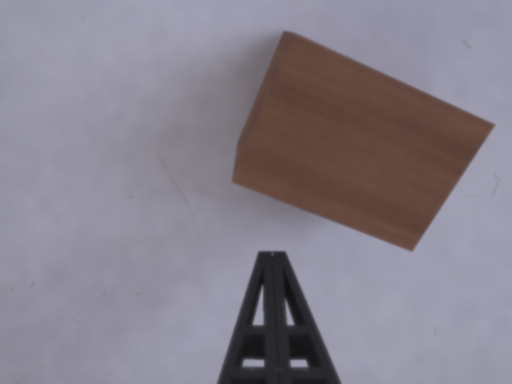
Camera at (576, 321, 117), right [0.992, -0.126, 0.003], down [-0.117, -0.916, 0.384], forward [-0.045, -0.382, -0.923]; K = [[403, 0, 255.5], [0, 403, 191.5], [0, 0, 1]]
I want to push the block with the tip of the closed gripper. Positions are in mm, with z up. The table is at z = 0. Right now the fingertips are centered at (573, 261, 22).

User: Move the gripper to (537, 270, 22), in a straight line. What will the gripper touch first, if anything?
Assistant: Nothing

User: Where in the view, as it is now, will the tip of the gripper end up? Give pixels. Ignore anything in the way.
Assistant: (136, 246)

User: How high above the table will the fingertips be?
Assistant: 22 mm

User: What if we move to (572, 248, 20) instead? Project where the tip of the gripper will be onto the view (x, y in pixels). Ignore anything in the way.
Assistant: (275, 294)

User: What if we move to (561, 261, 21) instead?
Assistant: (227, 263)

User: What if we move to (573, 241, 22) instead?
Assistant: (279, 319)
